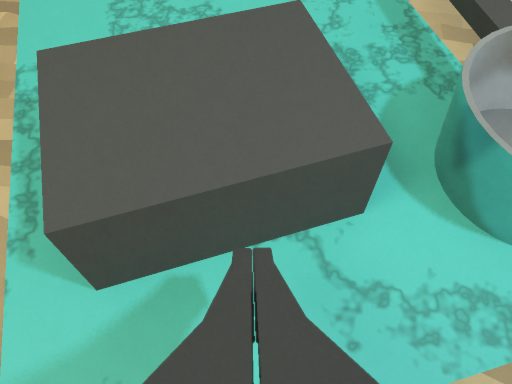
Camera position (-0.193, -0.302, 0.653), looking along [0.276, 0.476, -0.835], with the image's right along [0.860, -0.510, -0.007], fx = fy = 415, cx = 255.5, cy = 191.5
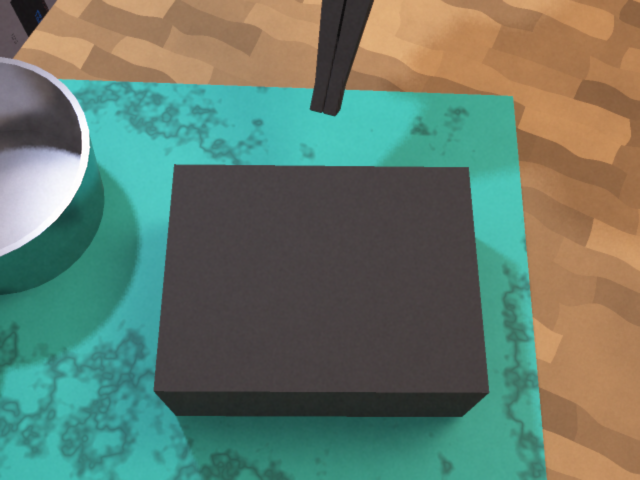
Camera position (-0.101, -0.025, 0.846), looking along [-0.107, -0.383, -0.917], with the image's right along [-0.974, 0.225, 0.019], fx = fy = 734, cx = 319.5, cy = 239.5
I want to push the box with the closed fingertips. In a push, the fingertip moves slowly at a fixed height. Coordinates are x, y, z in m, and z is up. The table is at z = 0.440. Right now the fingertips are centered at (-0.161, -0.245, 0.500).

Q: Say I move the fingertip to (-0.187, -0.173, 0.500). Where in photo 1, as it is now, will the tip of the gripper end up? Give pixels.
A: (125, 167)

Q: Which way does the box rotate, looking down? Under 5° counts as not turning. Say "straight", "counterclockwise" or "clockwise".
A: clockwise
